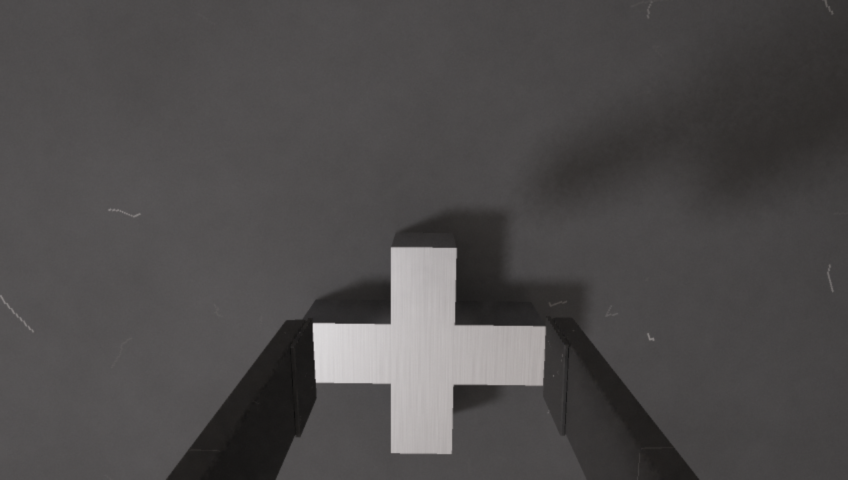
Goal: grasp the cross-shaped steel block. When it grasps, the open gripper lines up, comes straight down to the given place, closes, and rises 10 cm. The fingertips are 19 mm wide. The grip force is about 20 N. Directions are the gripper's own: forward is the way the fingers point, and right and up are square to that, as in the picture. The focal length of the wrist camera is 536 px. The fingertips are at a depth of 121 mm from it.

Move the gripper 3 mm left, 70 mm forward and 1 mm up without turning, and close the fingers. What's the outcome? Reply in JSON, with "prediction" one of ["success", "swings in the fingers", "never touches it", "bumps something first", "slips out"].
{"prediction": "success"}
